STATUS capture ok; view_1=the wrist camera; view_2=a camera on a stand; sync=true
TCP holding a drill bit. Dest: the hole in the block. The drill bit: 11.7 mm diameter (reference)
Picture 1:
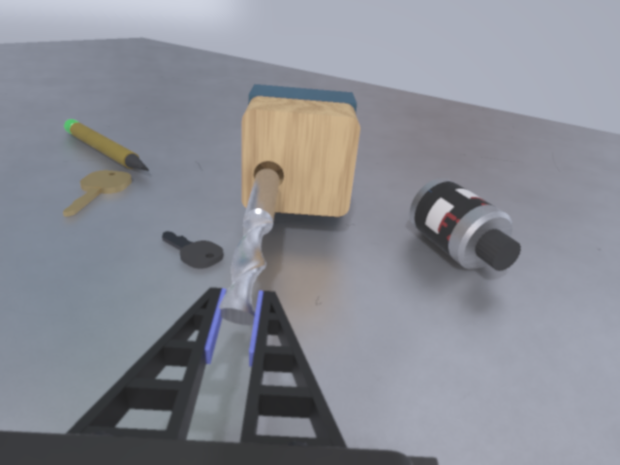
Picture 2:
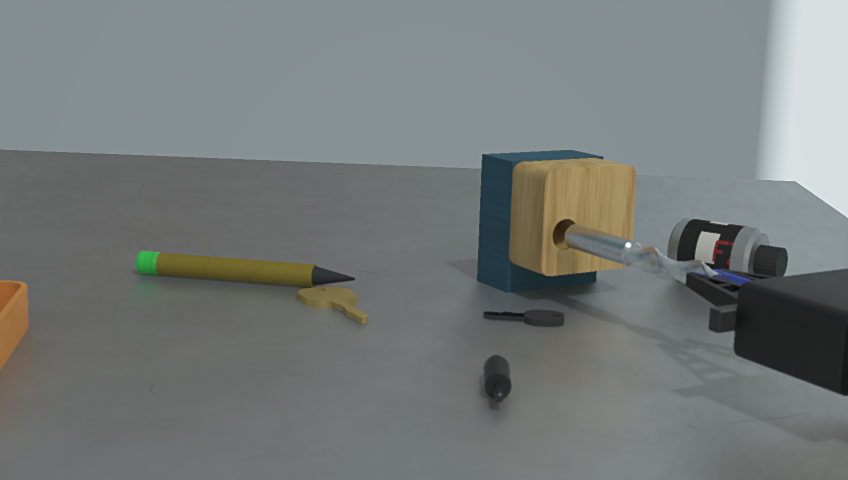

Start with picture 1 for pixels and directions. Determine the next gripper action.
It's lined up and straight, so slide it straight in.

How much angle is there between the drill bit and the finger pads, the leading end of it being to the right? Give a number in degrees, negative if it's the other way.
0
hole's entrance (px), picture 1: (268, 175)
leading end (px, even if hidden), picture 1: (267, 179)
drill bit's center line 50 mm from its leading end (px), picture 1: (256, 230)
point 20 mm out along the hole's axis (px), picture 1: (265, 192)
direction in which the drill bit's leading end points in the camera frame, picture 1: [0.00, -0.49, 0.87]
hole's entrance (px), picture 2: (565, 234)
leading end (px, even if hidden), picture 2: (572, 235)
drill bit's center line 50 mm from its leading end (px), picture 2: (641, 256)
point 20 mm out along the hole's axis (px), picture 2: (590, 242)
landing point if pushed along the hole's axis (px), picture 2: (565, 233)
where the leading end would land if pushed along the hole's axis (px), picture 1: (268, 174)
